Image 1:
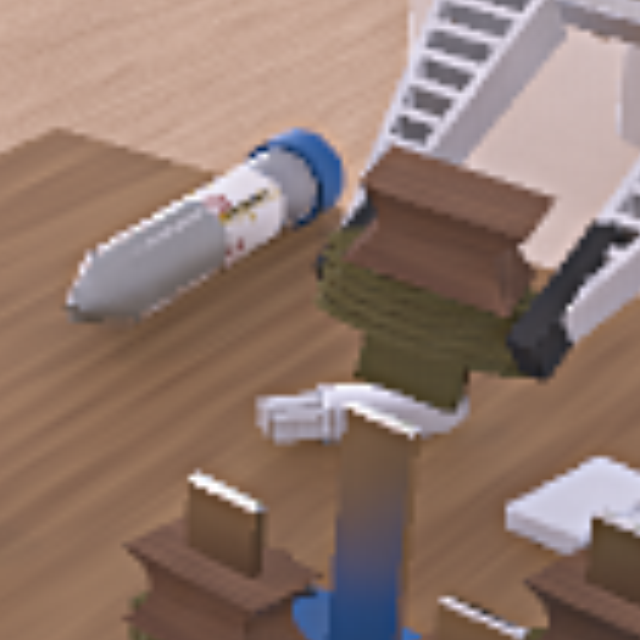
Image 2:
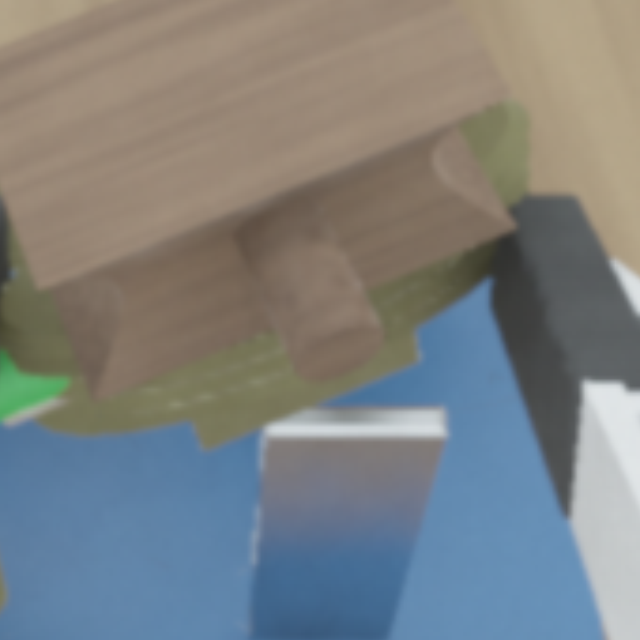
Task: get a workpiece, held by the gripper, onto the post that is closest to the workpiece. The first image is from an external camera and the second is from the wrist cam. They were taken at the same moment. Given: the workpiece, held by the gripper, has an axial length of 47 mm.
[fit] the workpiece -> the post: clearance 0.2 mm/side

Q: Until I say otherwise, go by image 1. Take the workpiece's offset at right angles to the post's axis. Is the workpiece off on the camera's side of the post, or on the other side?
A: the camera's side
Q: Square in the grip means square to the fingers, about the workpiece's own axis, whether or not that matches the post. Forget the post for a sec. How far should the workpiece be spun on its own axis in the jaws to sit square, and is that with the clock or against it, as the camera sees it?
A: 20.5 degrees with the clock
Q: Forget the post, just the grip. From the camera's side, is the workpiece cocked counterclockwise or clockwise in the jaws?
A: counterclockwise
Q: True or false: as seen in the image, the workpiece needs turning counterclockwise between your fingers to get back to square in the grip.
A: False
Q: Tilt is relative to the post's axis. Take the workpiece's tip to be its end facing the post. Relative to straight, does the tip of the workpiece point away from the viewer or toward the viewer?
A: away
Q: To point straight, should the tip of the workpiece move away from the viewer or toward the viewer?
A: toward
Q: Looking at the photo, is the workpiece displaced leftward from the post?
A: No
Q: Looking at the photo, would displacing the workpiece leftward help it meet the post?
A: Yes
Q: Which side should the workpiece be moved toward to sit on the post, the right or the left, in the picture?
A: left
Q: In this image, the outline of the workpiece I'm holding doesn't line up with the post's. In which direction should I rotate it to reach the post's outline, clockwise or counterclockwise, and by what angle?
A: Clockwise, 20.5°.
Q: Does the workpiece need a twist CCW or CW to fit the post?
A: It needs a 20.5° twist CW.
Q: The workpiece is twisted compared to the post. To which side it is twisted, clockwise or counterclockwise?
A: Counterclockwise
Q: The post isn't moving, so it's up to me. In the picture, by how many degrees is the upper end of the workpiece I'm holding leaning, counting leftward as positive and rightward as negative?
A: -7.7°
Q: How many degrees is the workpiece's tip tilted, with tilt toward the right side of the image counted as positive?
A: -7.7°
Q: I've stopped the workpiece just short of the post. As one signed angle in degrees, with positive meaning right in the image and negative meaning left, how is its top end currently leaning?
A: 7.7°
